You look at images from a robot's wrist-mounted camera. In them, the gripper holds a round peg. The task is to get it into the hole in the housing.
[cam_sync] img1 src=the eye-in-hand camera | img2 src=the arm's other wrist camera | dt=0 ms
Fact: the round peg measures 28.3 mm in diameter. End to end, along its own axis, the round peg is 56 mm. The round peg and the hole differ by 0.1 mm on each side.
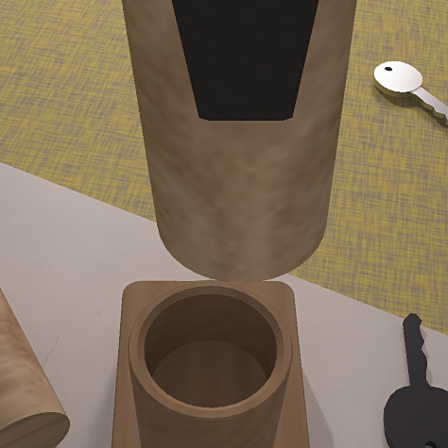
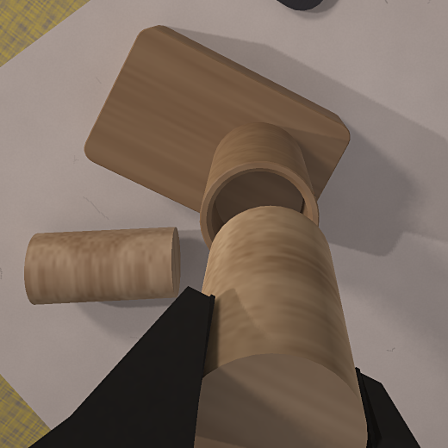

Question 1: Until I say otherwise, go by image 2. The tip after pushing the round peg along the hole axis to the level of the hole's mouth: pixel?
[266, 206]
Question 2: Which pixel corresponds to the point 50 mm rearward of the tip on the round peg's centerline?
[270, 411]
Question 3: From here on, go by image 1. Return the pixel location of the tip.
[241, 215]
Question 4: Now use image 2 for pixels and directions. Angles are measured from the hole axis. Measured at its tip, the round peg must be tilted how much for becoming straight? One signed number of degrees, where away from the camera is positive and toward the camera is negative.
+3°
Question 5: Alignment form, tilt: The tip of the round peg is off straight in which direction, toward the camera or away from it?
The tip is off straight by 3° toward the camera.
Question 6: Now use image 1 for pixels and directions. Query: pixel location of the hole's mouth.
[211, 344]
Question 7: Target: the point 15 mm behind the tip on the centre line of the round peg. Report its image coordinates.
[241, 147]
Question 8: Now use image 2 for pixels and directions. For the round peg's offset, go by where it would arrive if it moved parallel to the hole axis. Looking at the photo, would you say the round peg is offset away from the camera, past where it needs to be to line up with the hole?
No
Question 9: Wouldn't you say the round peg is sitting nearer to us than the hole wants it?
Yes
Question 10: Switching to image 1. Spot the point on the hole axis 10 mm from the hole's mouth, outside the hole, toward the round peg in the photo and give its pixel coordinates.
[212, 318]
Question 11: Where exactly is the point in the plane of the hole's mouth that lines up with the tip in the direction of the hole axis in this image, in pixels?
[231, 344]
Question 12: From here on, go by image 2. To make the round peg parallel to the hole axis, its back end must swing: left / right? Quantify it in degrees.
Right, 1 degree
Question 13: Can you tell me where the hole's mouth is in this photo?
[259, 219]
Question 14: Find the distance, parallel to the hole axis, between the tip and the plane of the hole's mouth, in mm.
40.9 mm
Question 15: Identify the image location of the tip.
[270, 263]
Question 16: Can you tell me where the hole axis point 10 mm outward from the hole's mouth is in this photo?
[260, 231]
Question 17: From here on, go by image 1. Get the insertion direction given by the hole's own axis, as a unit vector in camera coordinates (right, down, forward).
[-0.07, 0.59, 0.80]
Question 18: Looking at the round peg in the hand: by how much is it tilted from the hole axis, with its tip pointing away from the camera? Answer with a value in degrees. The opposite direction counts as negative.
1
